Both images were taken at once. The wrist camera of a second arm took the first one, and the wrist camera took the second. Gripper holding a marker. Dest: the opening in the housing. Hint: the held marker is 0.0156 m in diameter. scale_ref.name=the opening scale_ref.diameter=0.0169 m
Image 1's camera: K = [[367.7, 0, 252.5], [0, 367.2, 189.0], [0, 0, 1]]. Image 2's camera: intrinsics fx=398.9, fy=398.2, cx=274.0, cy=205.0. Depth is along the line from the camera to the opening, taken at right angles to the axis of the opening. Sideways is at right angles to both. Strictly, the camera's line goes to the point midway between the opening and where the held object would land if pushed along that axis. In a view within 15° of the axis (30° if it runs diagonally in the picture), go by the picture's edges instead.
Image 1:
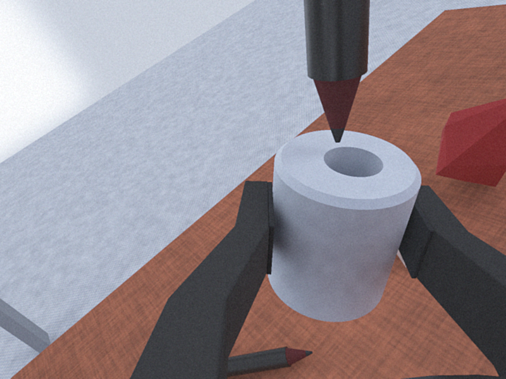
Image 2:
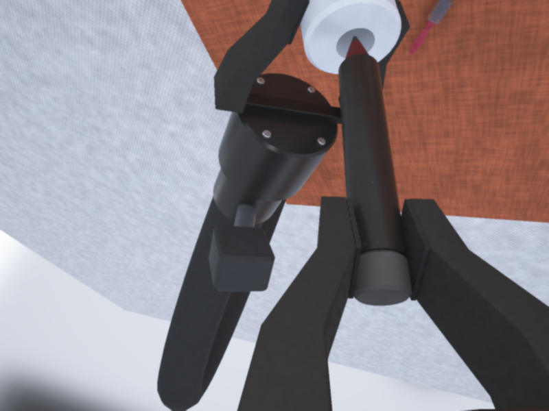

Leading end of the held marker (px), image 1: (337, 141)
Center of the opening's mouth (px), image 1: (353, 161)
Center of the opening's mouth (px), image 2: (355, 44)
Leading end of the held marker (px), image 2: (354, 37)
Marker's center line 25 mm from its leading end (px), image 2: (359, 78)
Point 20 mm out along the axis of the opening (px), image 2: (363, 78)
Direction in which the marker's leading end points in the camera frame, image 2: [0.04, -0.85, 0.52]
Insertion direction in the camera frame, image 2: [-0.09, -0.90, 0.43]
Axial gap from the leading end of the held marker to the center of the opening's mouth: 3.2 mm
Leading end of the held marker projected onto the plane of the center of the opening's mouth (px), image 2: (353, 32)
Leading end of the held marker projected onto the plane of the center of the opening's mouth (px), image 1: (336, 151)

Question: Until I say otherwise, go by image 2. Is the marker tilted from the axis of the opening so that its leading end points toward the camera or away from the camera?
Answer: Away

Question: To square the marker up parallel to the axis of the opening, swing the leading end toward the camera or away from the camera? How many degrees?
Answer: Toward, 8°

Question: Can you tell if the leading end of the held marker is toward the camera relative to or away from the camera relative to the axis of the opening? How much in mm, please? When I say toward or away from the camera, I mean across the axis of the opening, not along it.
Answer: Toward, 6.8 mm

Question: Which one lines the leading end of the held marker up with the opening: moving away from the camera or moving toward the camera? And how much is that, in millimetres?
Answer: Away, 6.8 mm

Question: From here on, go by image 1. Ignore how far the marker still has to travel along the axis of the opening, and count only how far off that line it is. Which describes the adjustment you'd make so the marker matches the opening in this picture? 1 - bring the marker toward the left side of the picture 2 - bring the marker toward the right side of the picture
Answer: 2

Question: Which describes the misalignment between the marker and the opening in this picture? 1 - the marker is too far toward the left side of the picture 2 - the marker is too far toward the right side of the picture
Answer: 1
